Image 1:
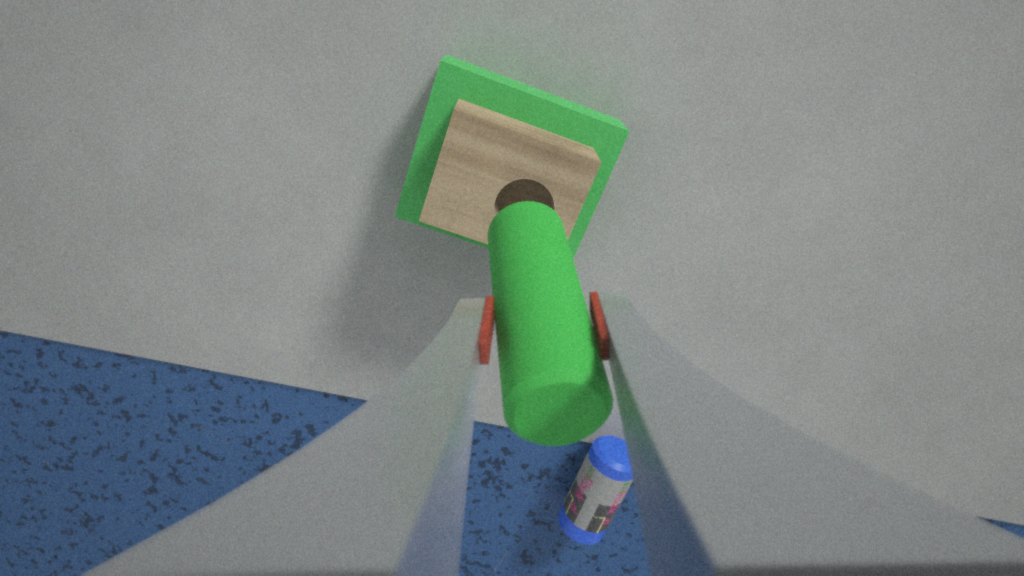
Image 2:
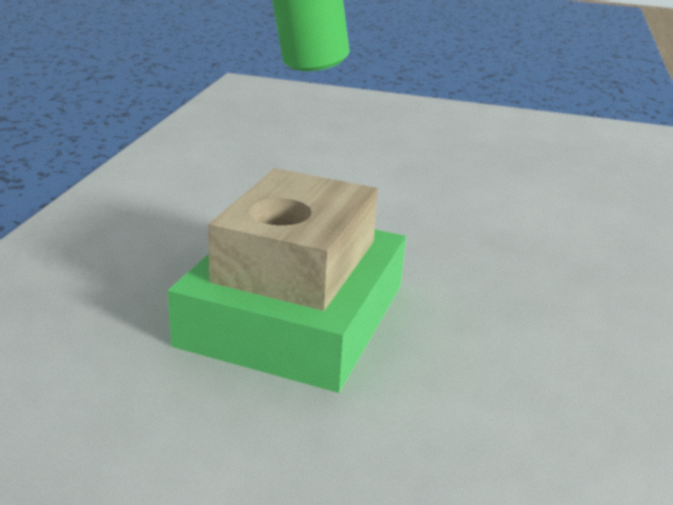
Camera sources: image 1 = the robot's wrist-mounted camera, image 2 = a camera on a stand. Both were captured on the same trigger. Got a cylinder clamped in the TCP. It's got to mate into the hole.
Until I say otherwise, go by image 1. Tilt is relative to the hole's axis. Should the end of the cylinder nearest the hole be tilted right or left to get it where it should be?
right

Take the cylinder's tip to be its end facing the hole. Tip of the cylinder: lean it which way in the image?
Right

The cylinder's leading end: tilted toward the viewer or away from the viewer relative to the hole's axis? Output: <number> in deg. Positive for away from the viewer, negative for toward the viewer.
-11

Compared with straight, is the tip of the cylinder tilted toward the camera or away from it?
The tip is tilted 11° toward the camera.

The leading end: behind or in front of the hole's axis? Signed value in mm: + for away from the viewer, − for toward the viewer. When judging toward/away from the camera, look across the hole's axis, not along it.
-8.8

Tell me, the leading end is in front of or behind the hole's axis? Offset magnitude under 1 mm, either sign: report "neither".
In front
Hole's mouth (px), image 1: (524, 208)
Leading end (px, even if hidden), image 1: (525, 232)
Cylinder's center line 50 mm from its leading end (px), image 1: (554, 388)
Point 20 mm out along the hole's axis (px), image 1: (525, 231)
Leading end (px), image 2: (316, 61)
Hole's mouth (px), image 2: (280, 211)
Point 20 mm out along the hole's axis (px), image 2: (281, 146)
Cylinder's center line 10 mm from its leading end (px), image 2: (311, 23)
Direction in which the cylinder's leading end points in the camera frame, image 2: [0.13, 0.83, 0.54]
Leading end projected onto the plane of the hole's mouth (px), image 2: (310, 211)
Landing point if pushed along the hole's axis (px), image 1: (522, 179)
